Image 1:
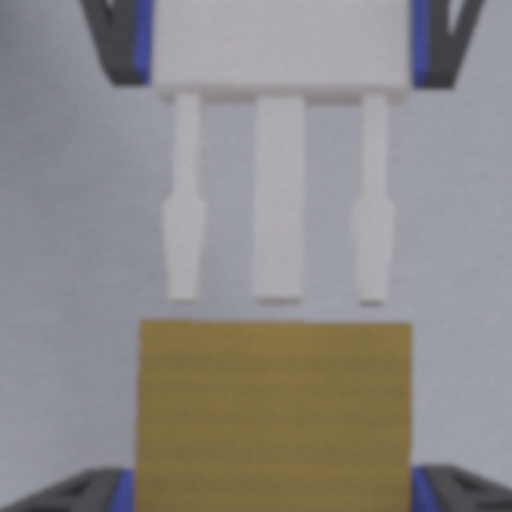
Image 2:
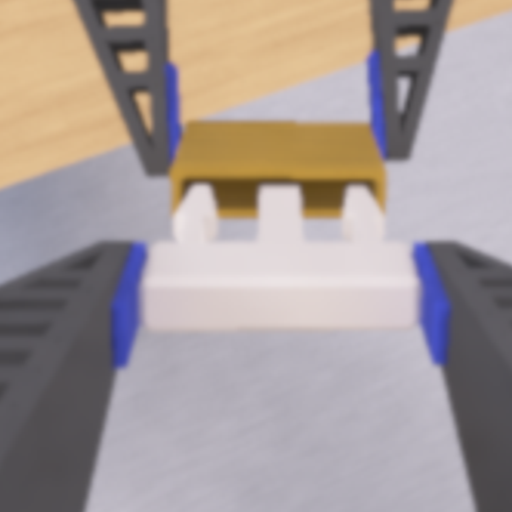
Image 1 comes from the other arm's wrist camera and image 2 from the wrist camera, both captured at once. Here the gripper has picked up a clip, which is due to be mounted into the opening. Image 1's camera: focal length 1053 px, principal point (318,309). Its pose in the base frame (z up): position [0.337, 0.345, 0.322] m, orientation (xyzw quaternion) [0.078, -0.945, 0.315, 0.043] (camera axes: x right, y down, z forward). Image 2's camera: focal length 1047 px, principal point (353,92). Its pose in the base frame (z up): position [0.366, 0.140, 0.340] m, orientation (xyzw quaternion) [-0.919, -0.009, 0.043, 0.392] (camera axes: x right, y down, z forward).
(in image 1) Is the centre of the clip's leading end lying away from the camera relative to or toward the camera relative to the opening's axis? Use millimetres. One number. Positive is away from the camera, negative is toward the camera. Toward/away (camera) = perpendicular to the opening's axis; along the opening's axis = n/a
0

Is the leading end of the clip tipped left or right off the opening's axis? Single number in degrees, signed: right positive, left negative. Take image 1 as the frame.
0.0

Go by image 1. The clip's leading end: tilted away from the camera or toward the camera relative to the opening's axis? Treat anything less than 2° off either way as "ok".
ok
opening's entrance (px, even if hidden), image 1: (277,323)
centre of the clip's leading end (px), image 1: (277,302)
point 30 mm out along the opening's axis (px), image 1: (281,114)
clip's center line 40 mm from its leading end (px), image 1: (282,26)
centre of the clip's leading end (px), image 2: (279,199)
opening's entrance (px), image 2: (279,193)
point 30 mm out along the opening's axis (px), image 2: (280,259)
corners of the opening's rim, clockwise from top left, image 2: (180,177), (377,178), (376,209), (180,209)
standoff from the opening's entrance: 3 mm
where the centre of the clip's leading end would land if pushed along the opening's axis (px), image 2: (279,193)
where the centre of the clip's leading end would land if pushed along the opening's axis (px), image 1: (277,323)

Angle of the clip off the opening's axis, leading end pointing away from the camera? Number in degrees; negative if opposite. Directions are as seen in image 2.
0.0
